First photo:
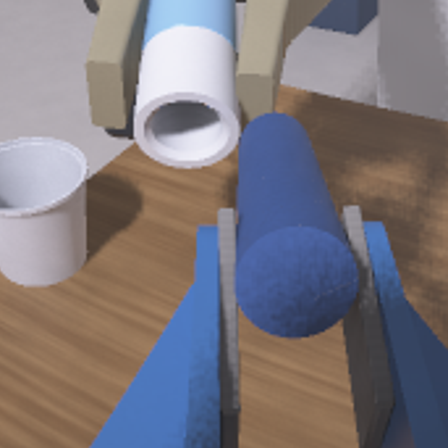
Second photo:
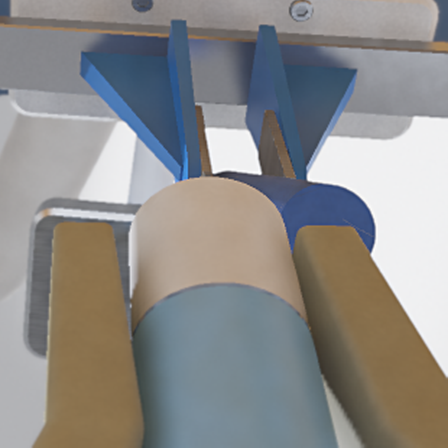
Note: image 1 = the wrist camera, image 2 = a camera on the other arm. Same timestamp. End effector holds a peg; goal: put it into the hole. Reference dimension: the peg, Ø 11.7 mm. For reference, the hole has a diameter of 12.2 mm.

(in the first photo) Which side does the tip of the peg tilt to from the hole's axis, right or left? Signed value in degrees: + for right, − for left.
1

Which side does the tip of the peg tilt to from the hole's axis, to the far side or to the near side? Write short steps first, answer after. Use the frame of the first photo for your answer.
If it were straight, the peg would be seen about 45° from end-on
It's seen about 12° from end-on
Its rear end leans 45 - 12 = 33° to the near side, so its tip points to the far side
Final answer: far side

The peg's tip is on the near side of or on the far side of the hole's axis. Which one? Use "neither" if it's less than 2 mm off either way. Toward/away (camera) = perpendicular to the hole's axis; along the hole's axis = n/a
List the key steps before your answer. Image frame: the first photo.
Tip at [274, 146], hole at [186, 131]
Gap along the axis ≈ 4.1 mm
Pushed straight in, it lands at [273, 129]
Its miss has a component of 0.8 px to the near side
Scale that way ≈ 4.22 px/mm
Offset = 0.8 / 4.22 = 0.2 mm
Final answer: neither
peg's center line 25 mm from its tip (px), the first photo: [280, 185]
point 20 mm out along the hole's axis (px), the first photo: [182, 222]
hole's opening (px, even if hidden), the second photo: [206, 240]
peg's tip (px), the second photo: [326, 231]
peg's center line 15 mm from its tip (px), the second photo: [294, 221]
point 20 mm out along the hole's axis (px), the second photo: [194, 147]
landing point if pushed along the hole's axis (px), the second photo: [333, 253]
